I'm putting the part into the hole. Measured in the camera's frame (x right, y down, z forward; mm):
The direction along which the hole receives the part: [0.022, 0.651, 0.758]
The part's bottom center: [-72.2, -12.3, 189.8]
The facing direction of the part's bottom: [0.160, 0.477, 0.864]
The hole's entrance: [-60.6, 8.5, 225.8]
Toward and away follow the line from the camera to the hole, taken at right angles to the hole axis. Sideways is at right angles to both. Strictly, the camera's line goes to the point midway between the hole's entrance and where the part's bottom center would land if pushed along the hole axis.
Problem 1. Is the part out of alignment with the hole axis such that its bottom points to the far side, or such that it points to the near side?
Far side
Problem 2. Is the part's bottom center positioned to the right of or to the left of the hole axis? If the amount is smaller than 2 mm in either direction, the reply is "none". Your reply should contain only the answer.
Left
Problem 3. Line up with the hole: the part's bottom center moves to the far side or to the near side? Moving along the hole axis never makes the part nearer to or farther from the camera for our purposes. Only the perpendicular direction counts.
Far side
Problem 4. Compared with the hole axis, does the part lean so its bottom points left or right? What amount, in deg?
Right, 12°
